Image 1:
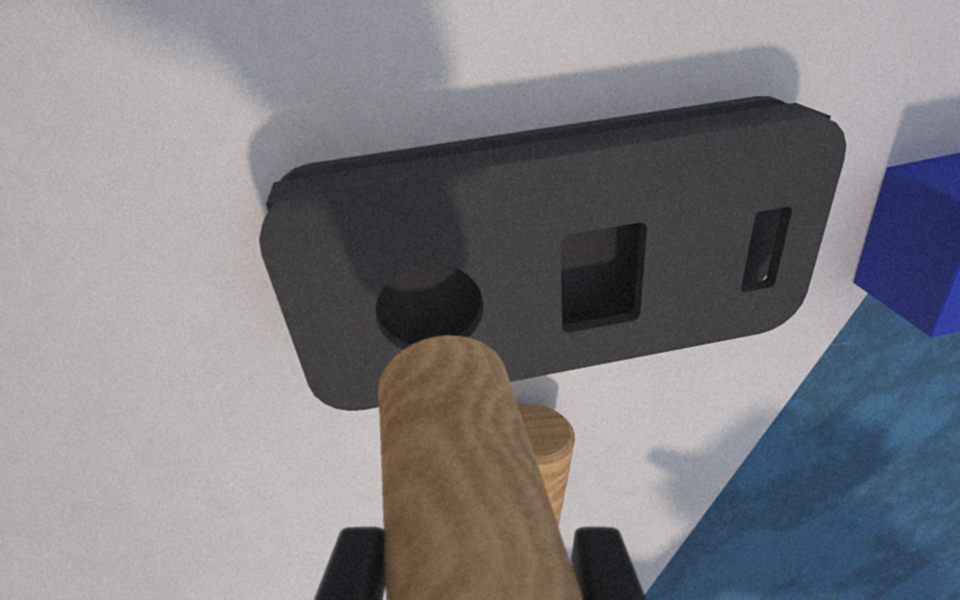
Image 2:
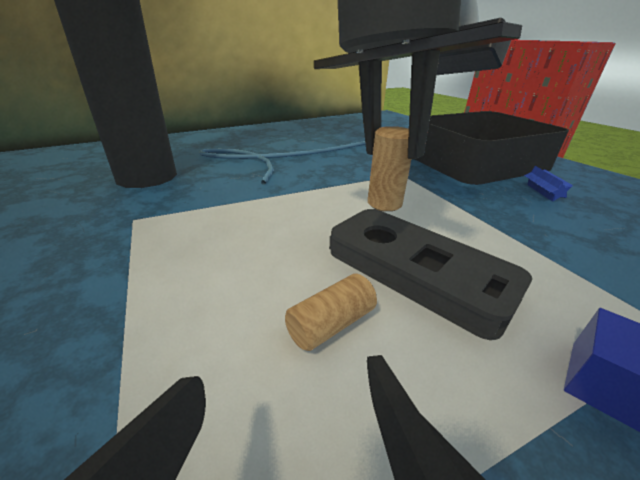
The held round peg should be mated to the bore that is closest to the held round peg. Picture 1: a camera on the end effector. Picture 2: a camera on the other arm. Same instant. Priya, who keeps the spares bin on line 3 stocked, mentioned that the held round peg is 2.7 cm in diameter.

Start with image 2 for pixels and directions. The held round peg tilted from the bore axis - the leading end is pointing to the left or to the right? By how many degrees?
0°
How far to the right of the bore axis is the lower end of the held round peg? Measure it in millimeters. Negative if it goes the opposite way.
-0.1
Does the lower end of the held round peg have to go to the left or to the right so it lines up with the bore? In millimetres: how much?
right, 0.1 mm
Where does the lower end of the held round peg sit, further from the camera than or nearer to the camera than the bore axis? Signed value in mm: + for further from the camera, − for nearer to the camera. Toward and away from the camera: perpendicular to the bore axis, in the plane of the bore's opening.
-0.1
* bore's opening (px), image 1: (430, 311)
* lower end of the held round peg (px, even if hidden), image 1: (442, 381)
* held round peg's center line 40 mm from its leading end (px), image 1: (474, 553)
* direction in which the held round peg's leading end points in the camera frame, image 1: [-0.18, -0.54, 0.83]
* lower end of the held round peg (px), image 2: (384, 204)
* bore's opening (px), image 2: (380, 234)
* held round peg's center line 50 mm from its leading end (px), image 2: (394, 139)
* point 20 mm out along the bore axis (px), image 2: (383, 212)
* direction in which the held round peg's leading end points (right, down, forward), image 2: [-0.03, 0.83, 0.55]
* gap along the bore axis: 26.9 mm
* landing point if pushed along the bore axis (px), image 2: (380, 234)
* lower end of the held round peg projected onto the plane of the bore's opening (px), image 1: (430, 311)
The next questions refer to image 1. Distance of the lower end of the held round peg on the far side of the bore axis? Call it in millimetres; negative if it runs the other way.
0.2
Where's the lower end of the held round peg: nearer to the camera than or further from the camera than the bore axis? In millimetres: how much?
further, 0.2 mm
